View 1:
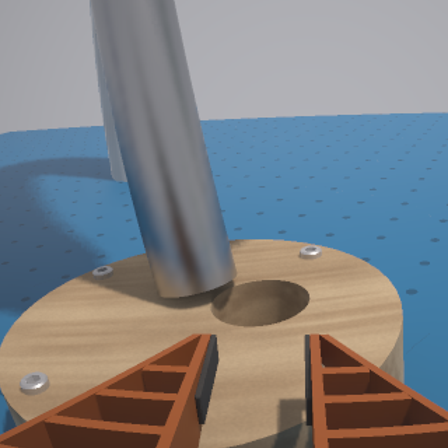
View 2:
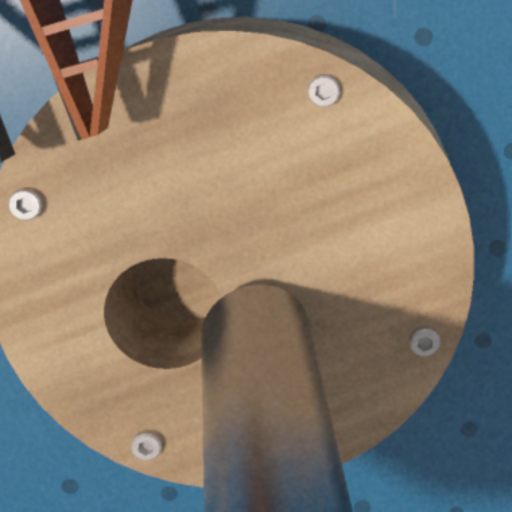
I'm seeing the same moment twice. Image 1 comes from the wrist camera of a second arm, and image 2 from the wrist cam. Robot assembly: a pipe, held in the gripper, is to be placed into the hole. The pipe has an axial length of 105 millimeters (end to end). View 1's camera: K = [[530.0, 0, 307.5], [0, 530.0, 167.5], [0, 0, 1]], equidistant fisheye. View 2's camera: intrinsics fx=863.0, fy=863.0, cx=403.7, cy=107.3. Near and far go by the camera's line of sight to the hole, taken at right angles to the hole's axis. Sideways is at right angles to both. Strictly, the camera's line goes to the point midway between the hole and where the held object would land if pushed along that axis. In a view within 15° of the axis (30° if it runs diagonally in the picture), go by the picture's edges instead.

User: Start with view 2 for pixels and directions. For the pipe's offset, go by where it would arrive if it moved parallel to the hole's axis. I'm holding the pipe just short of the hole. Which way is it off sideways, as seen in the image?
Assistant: Right.
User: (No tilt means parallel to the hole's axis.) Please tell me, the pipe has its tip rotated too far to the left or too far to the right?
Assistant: Too far to the left.
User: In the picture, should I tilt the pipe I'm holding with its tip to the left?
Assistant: No
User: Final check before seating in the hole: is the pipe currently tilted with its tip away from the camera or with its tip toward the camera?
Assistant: It is tilted with its tip 3° toward the camera.
